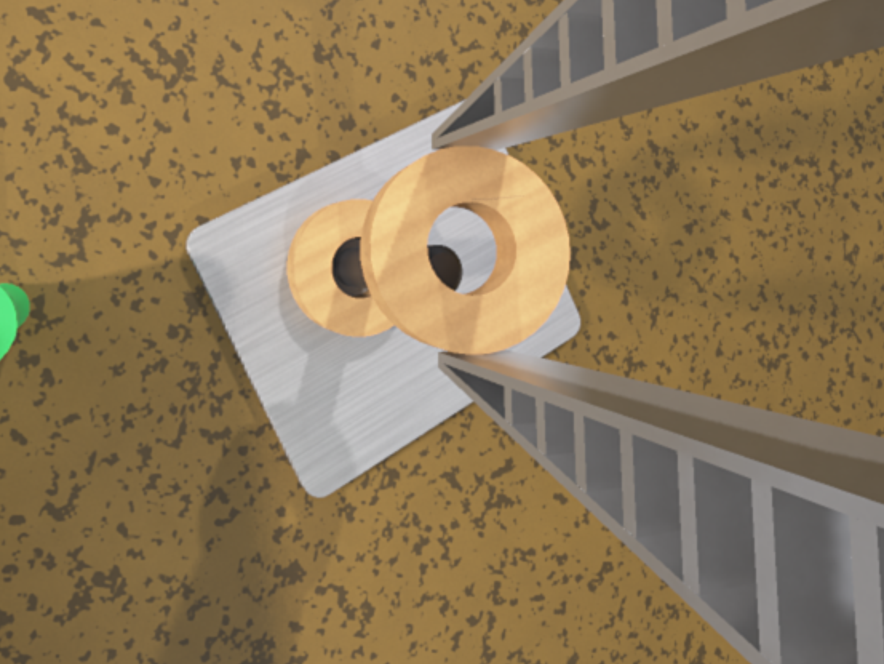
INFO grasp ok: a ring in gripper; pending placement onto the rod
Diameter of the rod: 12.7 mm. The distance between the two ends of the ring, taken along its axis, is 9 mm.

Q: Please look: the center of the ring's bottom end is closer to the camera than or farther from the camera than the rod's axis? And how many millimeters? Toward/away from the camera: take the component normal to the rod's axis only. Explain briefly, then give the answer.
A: Leading end at (455, 250), rod at (442, 271)
Gap along the axis ≈ 5.9 mm
Pushed straight on, it lands at (441, 250)
Its miss has a component of 1.5 px closer to the camera
Scale that way ≈ 3.88 px/mm
Offset = 1.5 / 3.88 = 0.4 mm
Final answer: Closer, 0.4 mm
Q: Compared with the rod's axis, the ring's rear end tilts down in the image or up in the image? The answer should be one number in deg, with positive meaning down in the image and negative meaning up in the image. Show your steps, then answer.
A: Leading end at (455, 250)
10 mm back along its center line: (474, 248)
If it were straight, that would be at (480, 250)
The difference has a component of 2.0 px up in the image
At about 4.87 px/mm, that's 2.0 / 4.87 = 0.4 mm
Its rear end leans asin(0.4 / 10) = 2° that way, so its leading end points down in the image
Final answer: -2
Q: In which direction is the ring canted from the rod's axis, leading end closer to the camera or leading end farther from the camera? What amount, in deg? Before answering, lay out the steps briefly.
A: If it were straight, the ring would be seen about 31° from end-on
It's seen about 23° from end-on
Its rear end leans 31 - 23 = 8° closer to the camera, so its leading end points farther from the camera
Final answer: Farther, 8°
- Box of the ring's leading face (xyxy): [360, 155, 545, 348]
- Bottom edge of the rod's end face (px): (442, 290)
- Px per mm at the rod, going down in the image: 4.3
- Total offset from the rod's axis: 4.9 mm
